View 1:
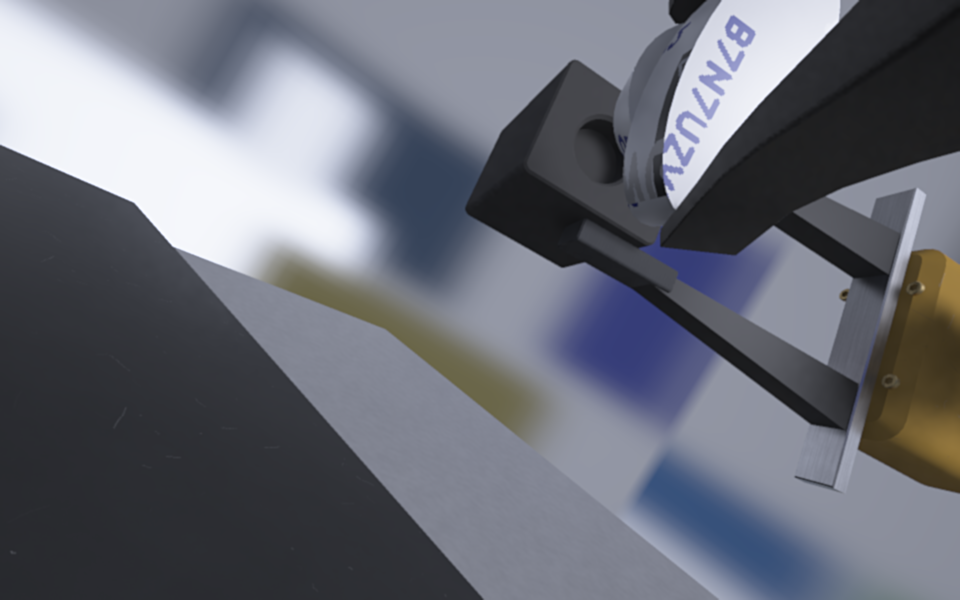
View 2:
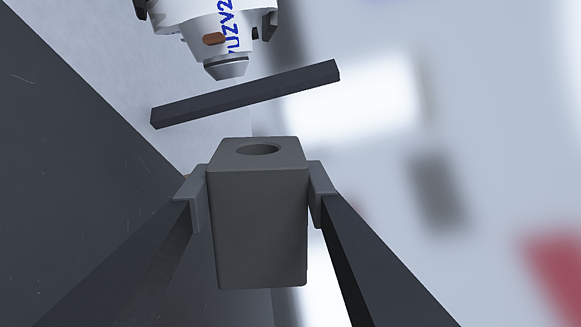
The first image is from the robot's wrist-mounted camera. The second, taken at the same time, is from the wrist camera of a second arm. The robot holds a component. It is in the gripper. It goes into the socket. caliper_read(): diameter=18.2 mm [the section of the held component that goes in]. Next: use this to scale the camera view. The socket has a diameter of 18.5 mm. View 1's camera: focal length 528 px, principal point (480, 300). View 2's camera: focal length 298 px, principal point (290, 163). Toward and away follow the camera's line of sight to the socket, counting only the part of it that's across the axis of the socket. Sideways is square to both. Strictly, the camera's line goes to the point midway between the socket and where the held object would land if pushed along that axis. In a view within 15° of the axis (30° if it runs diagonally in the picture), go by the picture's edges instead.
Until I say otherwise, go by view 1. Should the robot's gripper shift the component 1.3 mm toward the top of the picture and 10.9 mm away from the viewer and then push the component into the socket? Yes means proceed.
No. Tilt the component's rear end 3° toward the top of the picture and 11° away from the viewer, pivoting on its leading end. Then make that move, and guide it straight in.

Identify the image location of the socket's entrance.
(605, 150)

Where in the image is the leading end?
(643, 133)

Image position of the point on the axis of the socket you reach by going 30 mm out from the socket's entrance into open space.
(678, 105)

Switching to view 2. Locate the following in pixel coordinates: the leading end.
(230, 78)

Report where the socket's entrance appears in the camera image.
(257, 147)

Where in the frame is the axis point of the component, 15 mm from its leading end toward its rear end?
(220, 39)

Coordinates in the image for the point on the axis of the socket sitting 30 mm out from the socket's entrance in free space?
(253, 74)

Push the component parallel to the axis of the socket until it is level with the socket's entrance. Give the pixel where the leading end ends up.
(235, 145)

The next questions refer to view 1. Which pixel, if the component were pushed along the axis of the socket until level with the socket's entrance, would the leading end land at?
(578, 171)

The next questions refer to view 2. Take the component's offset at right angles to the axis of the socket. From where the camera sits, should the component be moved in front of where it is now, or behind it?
in front

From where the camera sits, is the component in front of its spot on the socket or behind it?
behind
